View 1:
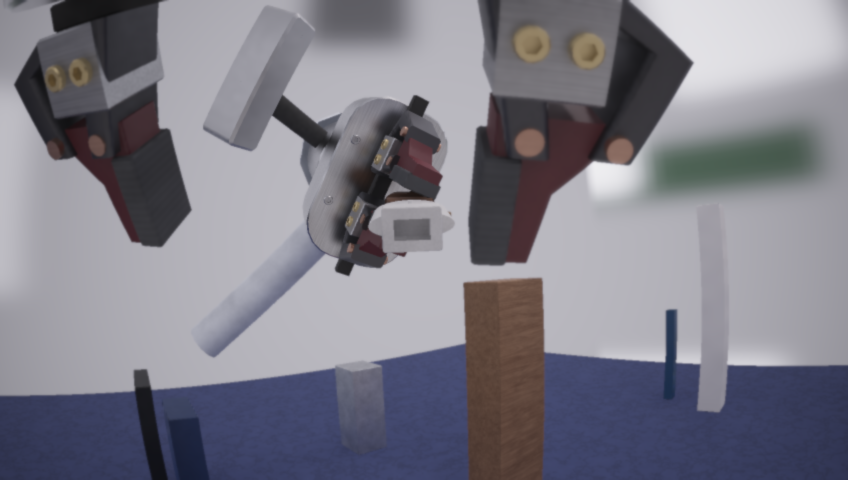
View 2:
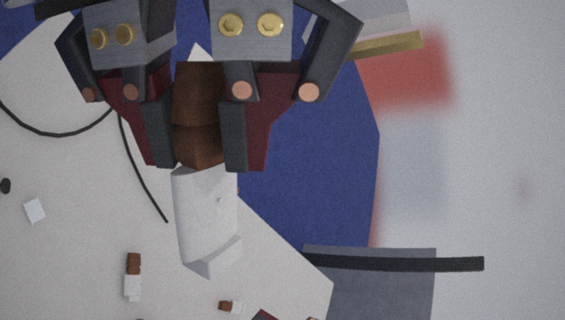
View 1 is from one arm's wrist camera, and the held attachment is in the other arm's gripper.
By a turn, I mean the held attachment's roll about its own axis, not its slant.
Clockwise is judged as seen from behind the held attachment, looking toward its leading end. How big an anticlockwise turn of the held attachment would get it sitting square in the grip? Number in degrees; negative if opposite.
27
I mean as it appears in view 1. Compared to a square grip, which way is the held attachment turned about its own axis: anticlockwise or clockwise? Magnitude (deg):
27° anticlockwise
